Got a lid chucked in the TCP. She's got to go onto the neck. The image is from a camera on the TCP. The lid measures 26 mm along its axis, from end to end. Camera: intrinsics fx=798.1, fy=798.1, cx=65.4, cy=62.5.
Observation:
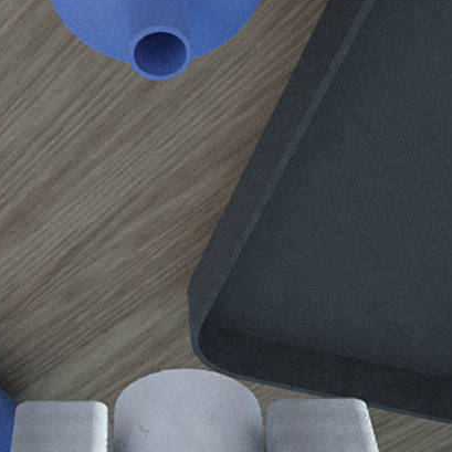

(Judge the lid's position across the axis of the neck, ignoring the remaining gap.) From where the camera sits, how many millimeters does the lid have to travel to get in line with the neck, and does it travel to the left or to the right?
0.8 mm, to the left

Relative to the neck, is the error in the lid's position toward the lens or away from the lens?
Toward the lens
